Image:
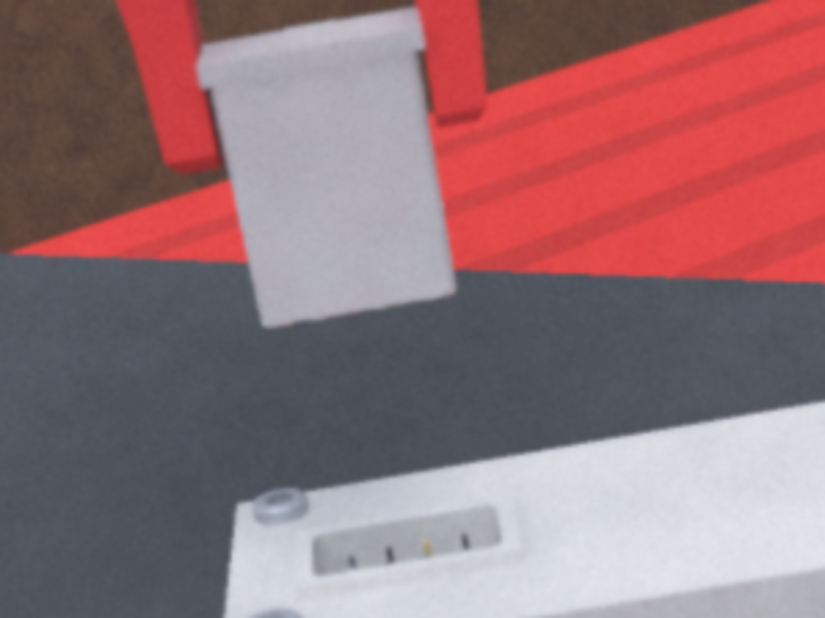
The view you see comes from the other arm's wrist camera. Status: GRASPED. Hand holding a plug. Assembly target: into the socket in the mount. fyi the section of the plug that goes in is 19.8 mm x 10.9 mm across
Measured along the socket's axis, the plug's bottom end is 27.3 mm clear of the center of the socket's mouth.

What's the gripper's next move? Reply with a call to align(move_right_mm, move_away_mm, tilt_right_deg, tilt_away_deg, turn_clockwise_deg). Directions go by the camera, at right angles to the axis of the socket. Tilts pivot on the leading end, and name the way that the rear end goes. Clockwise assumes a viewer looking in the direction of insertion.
align(0.0, 0.0, 0, 0, 0)
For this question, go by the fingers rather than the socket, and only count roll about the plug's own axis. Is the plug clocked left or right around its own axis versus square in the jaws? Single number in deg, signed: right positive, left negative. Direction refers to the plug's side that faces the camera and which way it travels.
0
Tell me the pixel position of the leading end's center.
(359, 296)
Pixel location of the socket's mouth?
(405, 540)
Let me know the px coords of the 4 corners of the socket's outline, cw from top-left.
(312, 535), (495, 503), (503, 545), (311, 578)
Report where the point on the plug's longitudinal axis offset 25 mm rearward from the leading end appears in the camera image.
(311, 46)
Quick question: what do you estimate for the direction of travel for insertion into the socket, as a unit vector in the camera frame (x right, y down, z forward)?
[0.16, 0.87, 0.47]
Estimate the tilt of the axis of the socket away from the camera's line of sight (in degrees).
67°
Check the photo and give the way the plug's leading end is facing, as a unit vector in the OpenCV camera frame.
[0.16, 0.87, 0.47]
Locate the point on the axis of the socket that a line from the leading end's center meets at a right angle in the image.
(359, 296)
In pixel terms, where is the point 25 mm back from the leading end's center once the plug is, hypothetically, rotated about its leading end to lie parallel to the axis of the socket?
(311, 46)
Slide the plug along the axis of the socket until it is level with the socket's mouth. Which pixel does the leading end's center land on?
(405, 540)
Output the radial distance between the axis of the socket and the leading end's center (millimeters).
0.0 mm
